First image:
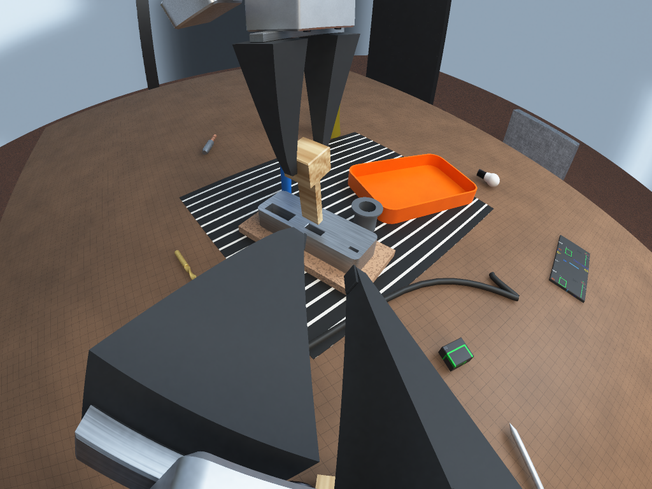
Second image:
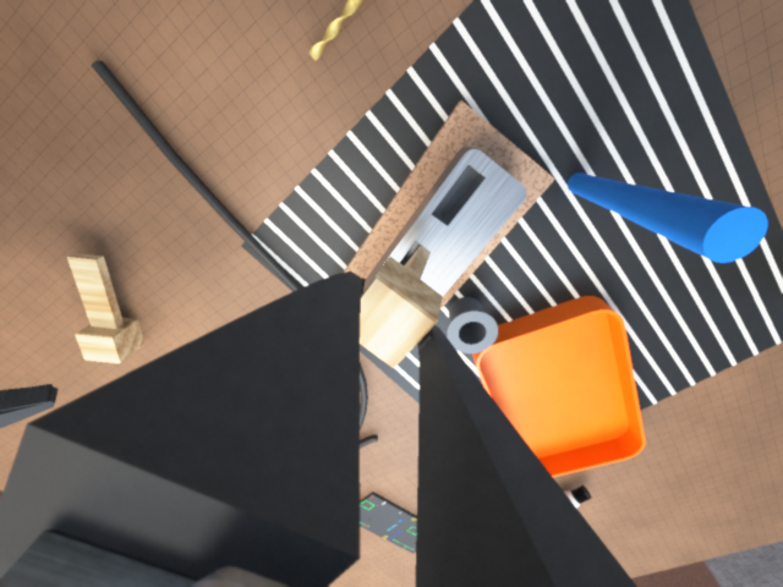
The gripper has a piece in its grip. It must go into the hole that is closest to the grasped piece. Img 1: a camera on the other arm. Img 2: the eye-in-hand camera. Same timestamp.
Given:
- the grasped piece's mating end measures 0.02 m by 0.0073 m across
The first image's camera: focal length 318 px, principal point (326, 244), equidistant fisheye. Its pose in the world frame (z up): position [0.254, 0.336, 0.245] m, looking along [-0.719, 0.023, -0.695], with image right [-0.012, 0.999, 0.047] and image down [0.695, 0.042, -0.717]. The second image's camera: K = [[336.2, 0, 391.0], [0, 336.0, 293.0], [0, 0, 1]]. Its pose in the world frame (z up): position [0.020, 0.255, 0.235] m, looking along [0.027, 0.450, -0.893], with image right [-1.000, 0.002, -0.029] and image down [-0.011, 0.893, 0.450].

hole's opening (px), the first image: (314, 229)
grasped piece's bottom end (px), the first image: (312, 218)
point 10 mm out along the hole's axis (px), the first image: (314, 221)
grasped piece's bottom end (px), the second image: (416, 260)
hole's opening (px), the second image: (410, 257)
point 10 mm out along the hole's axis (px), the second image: (411, 263)
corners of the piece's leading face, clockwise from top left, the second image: (421, 244), (431, 252), (410, 276), (401, 269)
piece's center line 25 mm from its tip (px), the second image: (409, 274)
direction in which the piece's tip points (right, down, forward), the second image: [0.20, -0.37, 0.91]
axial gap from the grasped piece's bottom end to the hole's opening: 12 mm
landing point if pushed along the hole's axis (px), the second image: (415, 254)
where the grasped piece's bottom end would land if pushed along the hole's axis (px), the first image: (312, 227)

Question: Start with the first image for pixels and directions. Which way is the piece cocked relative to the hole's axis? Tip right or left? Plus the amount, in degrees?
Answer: 5° right

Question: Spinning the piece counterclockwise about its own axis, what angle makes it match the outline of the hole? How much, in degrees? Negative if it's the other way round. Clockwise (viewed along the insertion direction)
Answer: +1

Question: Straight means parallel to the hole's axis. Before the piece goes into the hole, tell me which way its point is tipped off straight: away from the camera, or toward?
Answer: Away

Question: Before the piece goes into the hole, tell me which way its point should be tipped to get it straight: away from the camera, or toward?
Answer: Toward

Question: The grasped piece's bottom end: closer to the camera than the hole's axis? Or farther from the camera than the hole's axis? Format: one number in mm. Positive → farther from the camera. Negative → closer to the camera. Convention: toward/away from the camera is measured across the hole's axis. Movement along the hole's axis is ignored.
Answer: +3

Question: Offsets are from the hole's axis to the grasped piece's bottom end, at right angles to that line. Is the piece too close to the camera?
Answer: No.

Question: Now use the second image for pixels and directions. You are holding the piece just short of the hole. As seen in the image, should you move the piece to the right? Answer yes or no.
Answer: No

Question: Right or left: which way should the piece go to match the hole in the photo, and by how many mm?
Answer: Left, 3 mm
